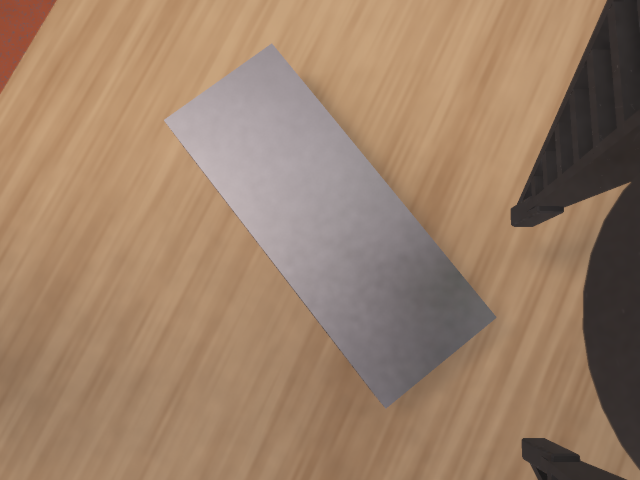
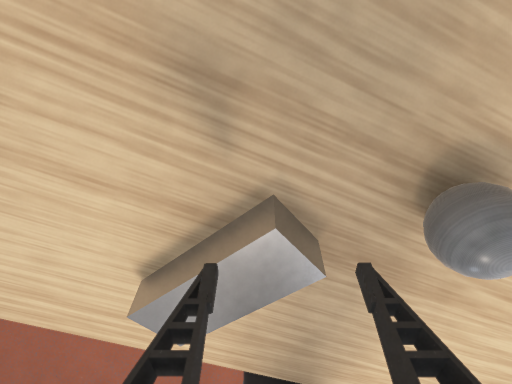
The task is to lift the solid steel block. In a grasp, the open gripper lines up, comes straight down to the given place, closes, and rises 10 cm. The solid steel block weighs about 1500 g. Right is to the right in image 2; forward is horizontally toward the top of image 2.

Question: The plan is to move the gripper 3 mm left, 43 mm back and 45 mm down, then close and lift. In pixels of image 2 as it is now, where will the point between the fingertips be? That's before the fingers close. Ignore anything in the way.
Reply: (273, 259)

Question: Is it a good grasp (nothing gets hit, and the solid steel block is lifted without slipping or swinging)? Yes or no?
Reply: No

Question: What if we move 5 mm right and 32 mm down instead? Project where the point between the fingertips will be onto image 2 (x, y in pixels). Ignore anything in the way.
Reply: (291, 221)

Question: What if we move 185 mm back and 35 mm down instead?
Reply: (271, 375)

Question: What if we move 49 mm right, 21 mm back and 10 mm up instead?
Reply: (393, 316)

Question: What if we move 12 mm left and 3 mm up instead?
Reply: (258, 271)

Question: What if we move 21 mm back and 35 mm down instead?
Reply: (280, 244)
